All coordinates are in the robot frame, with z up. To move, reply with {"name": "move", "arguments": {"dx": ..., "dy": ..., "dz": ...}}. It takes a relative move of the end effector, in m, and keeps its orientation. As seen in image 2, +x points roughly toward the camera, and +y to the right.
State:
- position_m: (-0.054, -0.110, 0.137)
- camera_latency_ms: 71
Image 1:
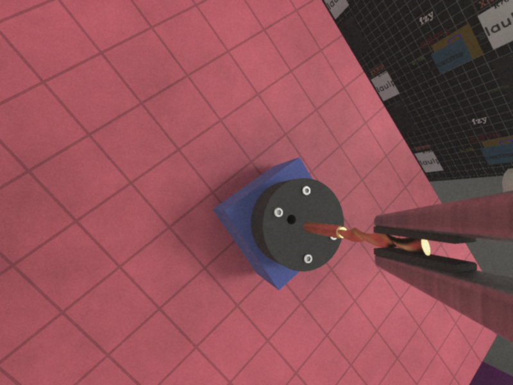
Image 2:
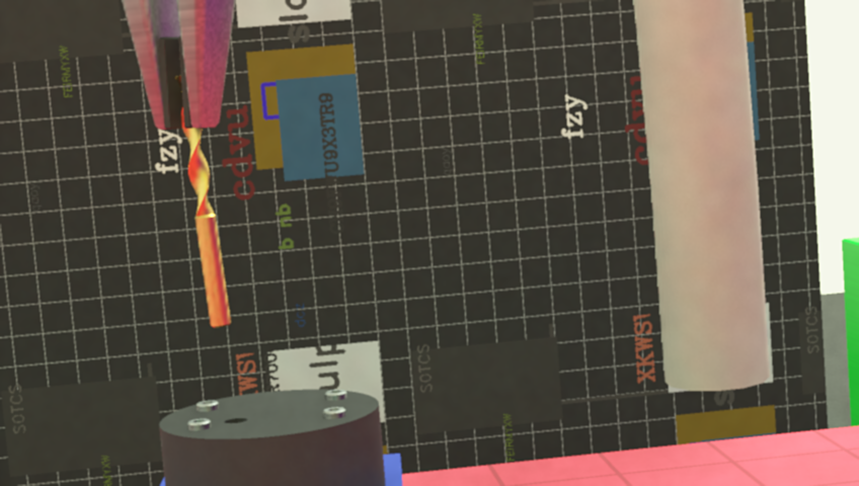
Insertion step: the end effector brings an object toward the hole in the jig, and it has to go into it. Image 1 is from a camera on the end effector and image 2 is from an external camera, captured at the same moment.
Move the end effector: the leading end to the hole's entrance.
{"name": "move", "arguments": {"dx": -0.005, "dy": 0.001, "dz": -0.025}}

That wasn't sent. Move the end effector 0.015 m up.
{"name": "move", "arguments": {"dx": 0.000, "dy": 0.000, "dz": 0.015}}

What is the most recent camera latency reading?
71 ms
